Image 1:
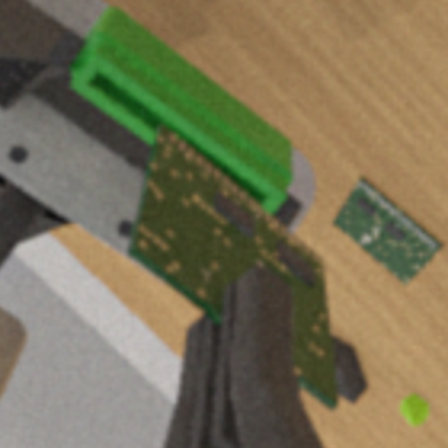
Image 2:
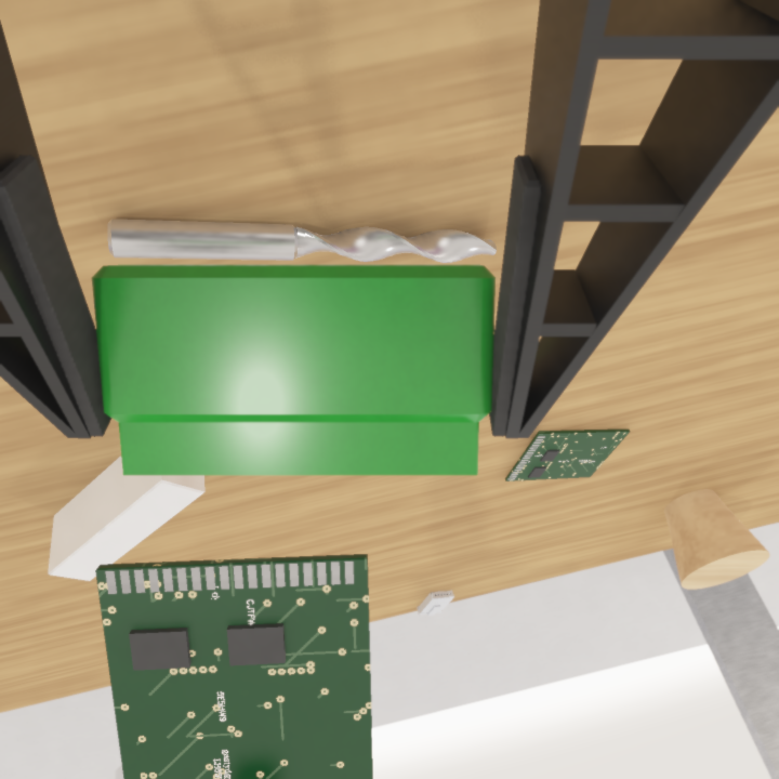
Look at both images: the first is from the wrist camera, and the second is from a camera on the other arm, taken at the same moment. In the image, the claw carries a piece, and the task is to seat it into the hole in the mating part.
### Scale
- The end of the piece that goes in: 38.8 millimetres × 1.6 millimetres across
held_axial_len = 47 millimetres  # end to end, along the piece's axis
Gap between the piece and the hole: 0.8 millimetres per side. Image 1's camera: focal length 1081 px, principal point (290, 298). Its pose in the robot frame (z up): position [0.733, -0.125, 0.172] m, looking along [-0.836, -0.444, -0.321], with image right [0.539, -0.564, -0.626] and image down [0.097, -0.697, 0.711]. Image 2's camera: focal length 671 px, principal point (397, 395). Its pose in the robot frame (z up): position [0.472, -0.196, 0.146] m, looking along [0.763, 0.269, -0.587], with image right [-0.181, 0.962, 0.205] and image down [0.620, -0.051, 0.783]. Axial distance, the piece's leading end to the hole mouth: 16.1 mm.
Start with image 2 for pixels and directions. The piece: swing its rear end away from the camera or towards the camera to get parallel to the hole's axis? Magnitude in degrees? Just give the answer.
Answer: towards, 2.0 degrees
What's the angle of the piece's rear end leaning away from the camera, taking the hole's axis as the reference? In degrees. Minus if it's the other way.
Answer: 2.0
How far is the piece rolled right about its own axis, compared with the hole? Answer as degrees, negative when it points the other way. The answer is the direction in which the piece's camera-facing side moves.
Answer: 3.4
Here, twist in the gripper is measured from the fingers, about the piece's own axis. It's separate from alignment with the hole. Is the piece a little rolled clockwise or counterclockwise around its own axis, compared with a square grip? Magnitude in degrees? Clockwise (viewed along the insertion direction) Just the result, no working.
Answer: 0.0 degrees
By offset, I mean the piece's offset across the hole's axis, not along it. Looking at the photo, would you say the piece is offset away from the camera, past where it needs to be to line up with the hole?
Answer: Yes
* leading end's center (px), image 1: (242, 196)
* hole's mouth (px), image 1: (182, 142)
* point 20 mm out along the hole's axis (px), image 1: (173, 188)
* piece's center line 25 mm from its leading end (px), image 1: (240, 261)
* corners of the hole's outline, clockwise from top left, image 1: (98, 71), (269, 197), (259, 208), (89, 84)
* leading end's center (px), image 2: (233, 560)
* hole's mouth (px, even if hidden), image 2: (304, 465)
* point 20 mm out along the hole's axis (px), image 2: (308, 603)
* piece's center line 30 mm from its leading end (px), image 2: (247, 735)
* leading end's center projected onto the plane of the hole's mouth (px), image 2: (228, 454)
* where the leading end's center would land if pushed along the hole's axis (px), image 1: (245, 159)
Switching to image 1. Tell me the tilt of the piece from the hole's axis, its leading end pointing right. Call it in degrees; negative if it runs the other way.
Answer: -0.5
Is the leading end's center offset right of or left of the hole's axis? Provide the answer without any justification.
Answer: right
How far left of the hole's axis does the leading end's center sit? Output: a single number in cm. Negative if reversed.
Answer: -1.22
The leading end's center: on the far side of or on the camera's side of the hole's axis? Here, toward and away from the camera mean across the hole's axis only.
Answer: far side
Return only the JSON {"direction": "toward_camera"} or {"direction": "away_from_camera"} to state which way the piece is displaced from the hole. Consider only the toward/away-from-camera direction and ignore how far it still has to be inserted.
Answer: {"direction": "away_from_camera"}
